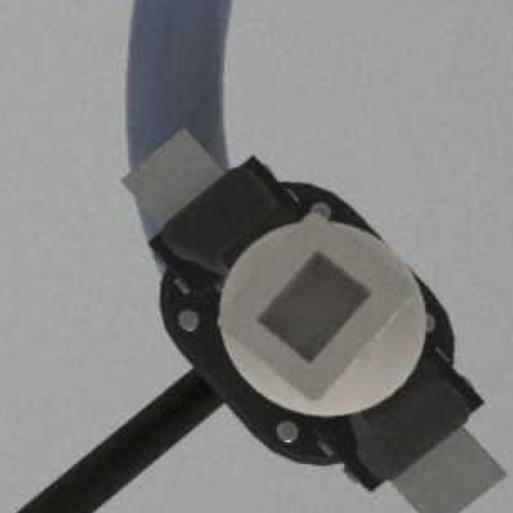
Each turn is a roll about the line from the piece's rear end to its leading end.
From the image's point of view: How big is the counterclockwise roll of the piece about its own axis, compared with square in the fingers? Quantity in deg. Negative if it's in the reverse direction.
10
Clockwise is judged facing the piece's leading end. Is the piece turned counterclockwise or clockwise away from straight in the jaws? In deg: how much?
counterclockwise, 10°
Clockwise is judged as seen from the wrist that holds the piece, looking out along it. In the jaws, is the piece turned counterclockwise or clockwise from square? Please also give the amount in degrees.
clockwise, 10°
